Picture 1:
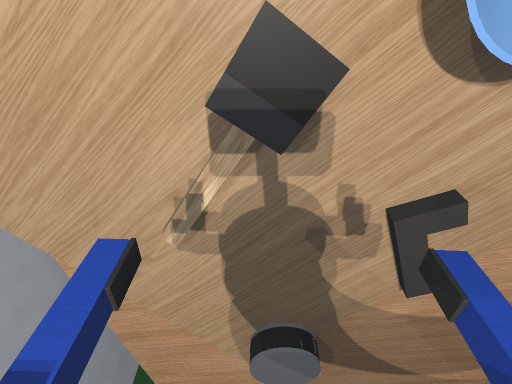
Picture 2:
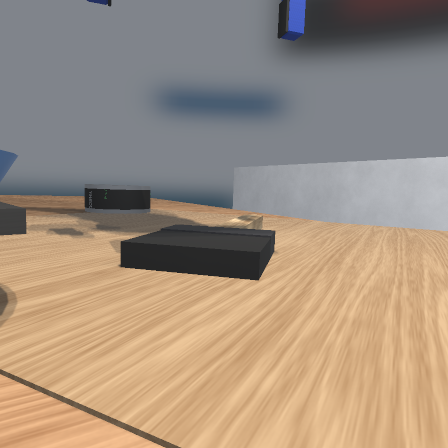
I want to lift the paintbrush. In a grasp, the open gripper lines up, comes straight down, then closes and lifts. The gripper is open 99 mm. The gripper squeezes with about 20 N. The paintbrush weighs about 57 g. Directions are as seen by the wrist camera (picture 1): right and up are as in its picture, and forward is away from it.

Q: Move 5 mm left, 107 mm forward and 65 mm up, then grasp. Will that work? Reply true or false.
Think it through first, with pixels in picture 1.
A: Open fingertips: (192, 129) and (330, 134)
Their height above the table: 7 mm
Way in: clear.
The fingers overlap it by 6 mm from their tips.
Width at the pads: 54 mm
Once gripped, the pads press on it about 25° from head-on.
Weight: about 57 g
Center of mass: (244, 129), 11 mm horizontally from the middle of where it's gripped
The pads can hold that.
Answer: true

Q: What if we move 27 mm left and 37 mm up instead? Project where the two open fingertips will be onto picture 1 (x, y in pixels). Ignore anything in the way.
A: (62, 143) and (346, 153)

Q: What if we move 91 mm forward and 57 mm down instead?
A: (194, 307) and (343, 312)
